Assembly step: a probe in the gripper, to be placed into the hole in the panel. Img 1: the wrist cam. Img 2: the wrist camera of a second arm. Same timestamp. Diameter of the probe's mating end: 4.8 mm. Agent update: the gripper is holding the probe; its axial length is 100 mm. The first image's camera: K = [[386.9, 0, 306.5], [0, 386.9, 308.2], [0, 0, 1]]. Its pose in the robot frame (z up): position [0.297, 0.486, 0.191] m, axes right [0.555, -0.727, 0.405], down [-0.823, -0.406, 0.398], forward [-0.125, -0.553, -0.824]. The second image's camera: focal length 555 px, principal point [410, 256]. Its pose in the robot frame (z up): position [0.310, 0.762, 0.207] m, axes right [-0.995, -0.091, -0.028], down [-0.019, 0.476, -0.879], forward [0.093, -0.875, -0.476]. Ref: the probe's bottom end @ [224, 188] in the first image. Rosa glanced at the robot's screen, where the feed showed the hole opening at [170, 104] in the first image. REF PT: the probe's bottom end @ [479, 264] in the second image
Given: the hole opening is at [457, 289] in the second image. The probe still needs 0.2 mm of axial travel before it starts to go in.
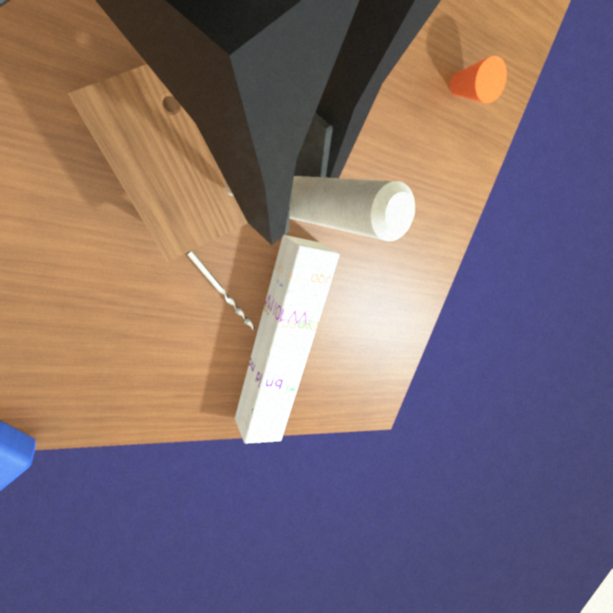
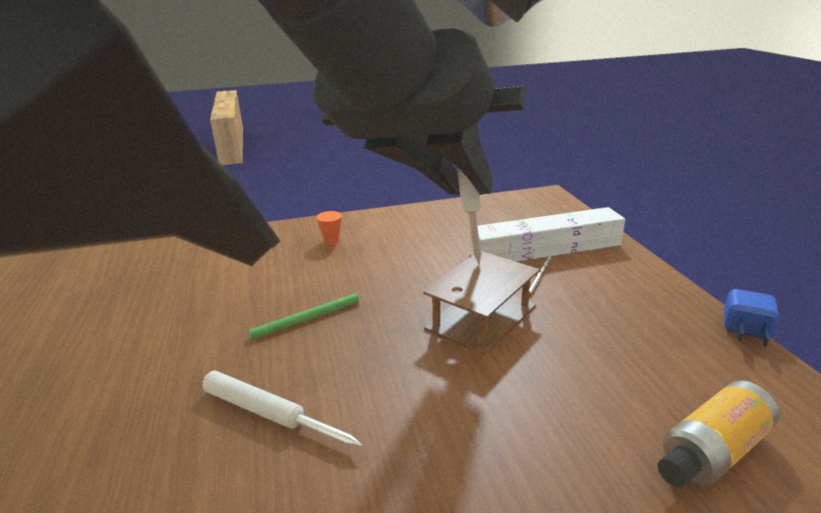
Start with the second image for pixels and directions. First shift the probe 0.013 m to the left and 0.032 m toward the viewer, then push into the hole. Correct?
Not yet. Tilt the probe's back end 8° to the right and 3° toward the viewer, pivoting on its leading end. Then make that move, and slide it straight in.
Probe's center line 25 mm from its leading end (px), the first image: [249, 191]
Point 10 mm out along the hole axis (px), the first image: [173, 102]
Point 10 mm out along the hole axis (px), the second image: [457, 275]
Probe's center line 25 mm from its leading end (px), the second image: [474, 229]
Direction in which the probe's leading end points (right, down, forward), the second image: [0.16, 0.90, 0.41]
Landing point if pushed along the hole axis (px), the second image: [479, 264]
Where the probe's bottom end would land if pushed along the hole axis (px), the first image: [224, 188]
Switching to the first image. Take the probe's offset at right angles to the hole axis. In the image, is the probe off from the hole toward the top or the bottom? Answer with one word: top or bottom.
bottom
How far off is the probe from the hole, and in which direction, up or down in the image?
30 mm down
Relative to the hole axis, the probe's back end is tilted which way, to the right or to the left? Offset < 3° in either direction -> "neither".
Right
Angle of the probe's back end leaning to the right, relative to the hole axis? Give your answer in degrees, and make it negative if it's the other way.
+8
